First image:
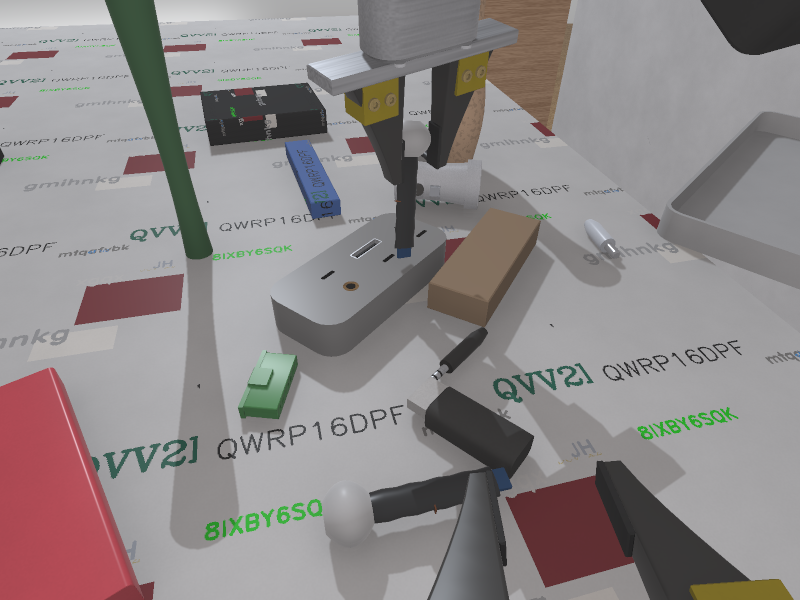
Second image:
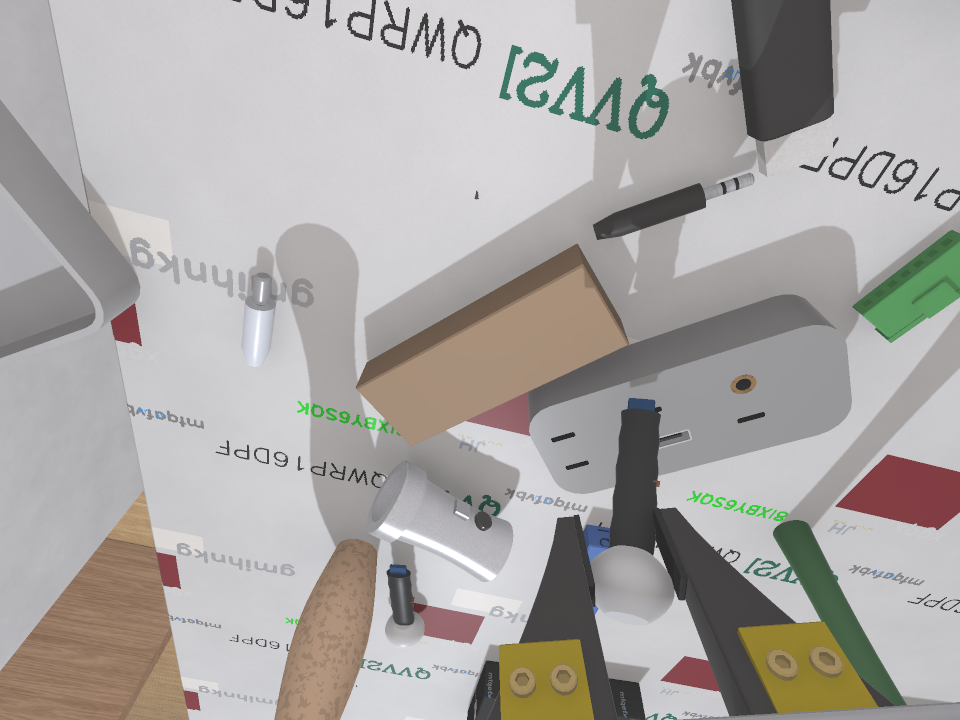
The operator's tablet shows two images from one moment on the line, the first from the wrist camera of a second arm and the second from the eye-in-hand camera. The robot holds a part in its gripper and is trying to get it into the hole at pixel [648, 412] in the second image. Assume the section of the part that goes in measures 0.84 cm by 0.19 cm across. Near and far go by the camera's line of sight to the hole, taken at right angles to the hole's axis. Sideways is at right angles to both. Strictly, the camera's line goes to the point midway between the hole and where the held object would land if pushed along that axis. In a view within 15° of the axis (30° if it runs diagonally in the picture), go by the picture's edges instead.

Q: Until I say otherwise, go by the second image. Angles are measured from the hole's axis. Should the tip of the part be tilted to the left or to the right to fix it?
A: The tip should be tilted to the left.
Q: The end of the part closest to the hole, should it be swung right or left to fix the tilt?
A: It should be swung left.
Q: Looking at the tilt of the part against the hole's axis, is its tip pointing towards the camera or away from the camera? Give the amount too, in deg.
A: Towards, 11.7°
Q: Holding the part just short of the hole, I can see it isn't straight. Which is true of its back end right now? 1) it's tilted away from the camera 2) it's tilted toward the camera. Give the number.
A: 1
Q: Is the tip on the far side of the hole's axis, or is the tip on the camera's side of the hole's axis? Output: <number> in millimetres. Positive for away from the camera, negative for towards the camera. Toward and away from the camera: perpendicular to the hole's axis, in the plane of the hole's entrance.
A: -9
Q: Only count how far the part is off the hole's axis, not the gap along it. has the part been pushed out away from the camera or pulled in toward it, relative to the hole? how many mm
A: pulled in toward the camera, 9 mm
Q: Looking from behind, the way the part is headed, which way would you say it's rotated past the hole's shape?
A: Clockwise.
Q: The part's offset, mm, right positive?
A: -1 mm
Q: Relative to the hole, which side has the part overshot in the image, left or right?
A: Left
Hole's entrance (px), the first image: (388, 258)
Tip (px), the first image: (403, 257)
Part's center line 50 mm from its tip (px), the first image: (408, 157)
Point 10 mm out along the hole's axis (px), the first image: (388, 242)
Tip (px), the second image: (641, 400)
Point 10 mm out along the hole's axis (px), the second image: (655, 432)
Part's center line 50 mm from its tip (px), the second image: (631, 551)
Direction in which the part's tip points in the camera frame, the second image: [0.25, -0.76, 0.60]
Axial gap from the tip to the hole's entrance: 4 mm
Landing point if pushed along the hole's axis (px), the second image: (639, 392)
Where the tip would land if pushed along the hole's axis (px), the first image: (403, 263)
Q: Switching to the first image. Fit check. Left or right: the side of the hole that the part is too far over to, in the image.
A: Right
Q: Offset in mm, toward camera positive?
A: 5 mm
